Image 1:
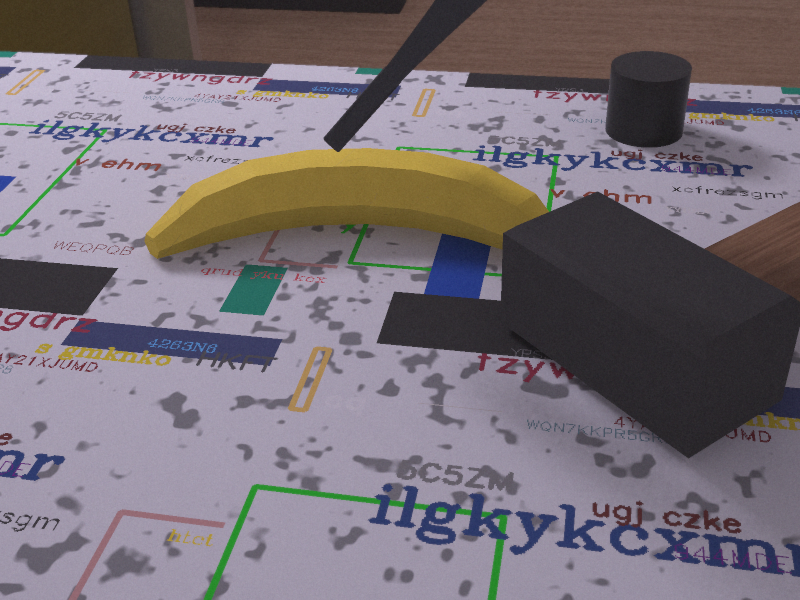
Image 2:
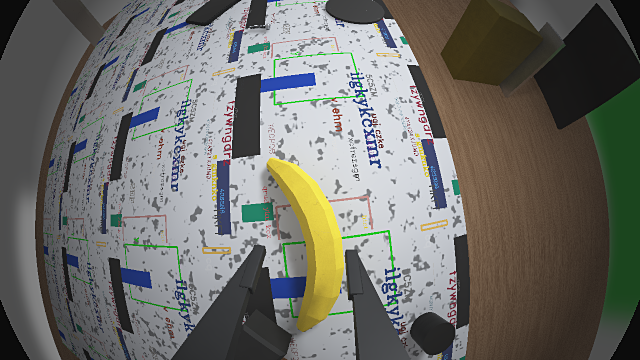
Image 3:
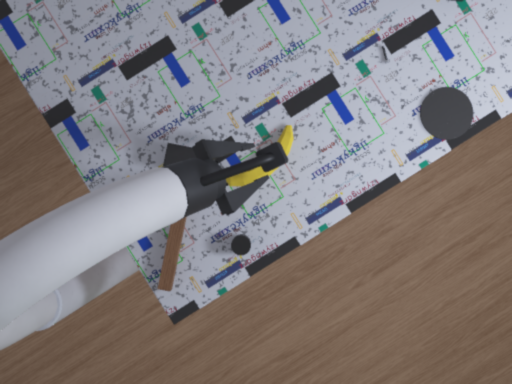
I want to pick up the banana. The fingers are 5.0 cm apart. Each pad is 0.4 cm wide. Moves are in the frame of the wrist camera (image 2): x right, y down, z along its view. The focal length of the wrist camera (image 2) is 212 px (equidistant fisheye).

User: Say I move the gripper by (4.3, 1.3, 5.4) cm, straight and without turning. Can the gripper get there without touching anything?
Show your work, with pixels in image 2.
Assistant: Path of the gripper's tip: (304, 251) to (358, 244)
Height above the table: 5.2 cm to -0.3 cm
After 4.3 cm, a finger hits the banana at (309, 249).
Answer: No

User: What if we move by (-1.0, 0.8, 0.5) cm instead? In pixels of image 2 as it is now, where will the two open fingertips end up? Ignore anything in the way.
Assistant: (253, 256) and (327, 261)

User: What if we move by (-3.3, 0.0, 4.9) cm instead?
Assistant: (243, 229) and (299, 233)

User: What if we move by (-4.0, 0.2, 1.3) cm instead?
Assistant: (218, 242) and (284, 248)

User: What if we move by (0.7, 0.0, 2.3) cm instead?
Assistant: (282, 239) and (350, 241)

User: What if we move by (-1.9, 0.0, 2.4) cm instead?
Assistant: (250, 237) and (315, 242)

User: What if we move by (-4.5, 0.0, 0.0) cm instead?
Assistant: (204, 242) and (272, 251)

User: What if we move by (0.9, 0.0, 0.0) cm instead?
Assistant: (280, 249) and (359, 252)
